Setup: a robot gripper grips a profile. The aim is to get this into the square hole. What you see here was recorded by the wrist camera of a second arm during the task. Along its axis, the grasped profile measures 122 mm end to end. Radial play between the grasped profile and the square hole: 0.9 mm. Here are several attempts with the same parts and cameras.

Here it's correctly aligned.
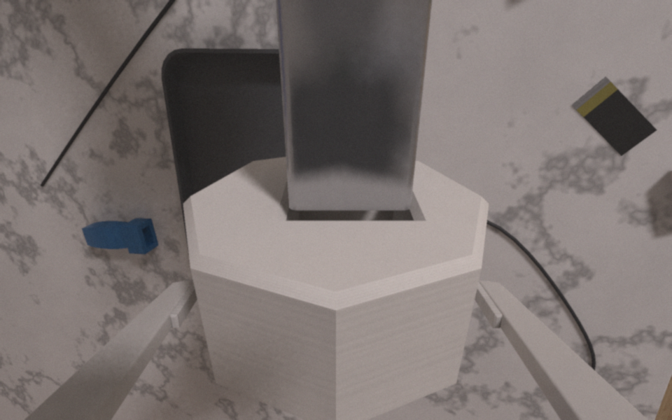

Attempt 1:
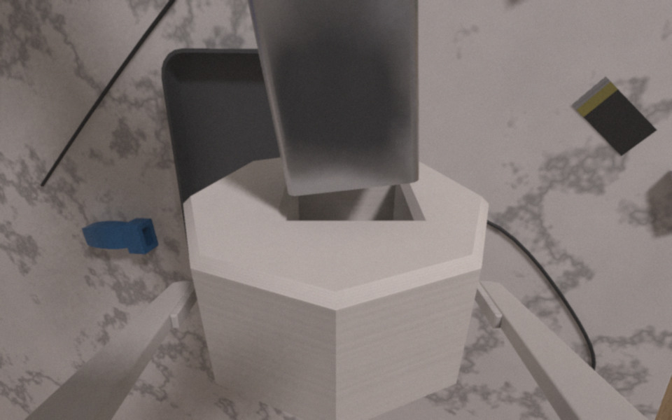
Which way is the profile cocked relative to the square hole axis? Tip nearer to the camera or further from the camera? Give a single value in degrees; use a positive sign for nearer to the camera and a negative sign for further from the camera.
-4.2

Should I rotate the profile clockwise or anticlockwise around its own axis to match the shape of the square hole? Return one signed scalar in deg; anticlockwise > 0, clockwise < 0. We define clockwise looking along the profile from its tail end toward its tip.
-0.5

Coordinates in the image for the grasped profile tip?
(350, 162)

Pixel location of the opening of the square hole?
(348, 189)

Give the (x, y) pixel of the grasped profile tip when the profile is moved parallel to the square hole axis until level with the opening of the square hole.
(349, 195)

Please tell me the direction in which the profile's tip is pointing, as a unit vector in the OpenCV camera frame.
[0.12, 0.85, 0.52]

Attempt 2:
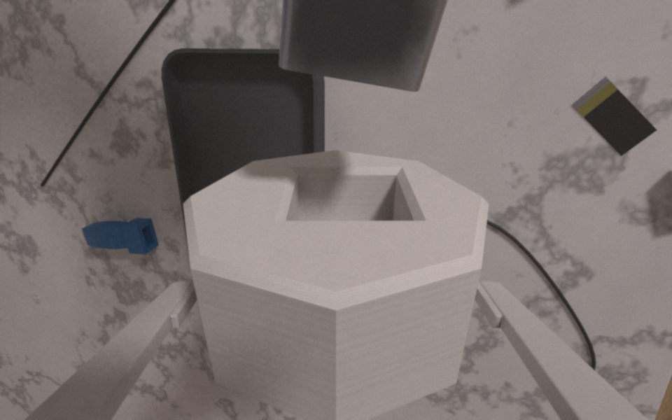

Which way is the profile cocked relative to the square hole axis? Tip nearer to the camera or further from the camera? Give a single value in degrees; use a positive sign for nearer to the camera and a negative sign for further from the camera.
-12.5

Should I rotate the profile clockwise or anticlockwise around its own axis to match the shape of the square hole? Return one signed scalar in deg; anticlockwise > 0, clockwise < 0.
0.8

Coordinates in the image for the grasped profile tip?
(350, 57)

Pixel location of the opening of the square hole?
(348, 189)

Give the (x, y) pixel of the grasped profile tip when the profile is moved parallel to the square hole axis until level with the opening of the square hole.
(348, 189)

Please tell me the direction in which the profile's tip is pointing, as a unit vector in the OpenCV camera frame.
[-0.16, 0.75, 0.64]

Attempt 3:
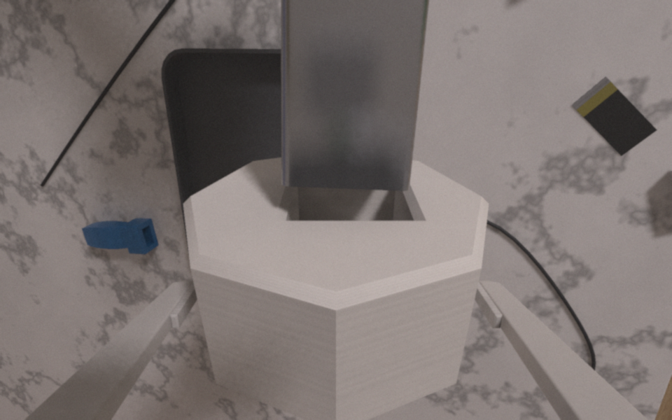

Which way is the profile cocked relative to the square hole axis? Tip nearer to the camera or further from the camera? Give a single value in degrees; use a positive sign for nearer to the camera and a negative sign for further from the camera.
9.4

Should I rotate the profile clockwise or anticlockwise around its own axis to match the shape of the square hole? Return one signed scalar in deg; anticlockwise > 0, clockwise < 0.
0.0

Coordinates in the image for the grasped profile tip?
(344, 174)

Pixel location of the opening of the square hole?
(348, 189)

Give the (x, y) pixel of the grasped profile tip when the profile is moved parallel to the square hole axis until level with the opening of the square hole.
(344, 192)

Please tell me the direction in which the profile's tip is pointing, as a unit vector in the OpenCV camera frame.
[-0.04, 0.95, 0.31]
